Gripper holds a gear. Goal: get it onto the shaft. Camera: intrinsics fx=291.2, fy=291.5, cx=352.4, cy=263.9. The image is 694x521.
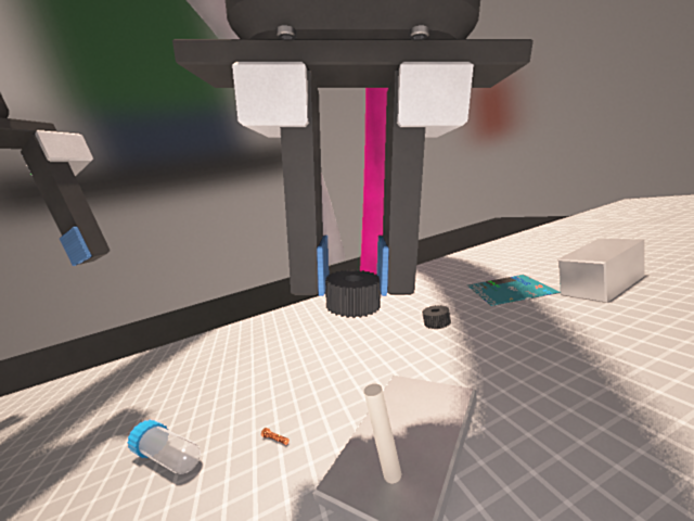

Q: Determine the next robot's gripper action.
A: Tilt the gear's back end 12 degrees left and 5 degrees away from the camera, pivoting on its bottom. Shift the gear 16.2 mm toward the camera. Then push it straight on.
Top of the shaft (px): (372, 389)
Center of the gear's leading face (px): (353, 305)
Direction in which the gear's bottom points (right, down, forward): [0.00, 0.96, 0.29]
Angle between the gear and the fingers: 0 degrees
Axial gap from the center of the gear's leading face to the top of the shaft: 25.9 mm
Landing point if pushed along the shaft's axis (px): (367, 364)
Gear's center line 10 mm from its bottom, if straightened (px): (347, 281)
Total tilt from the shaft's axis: 13 degrees
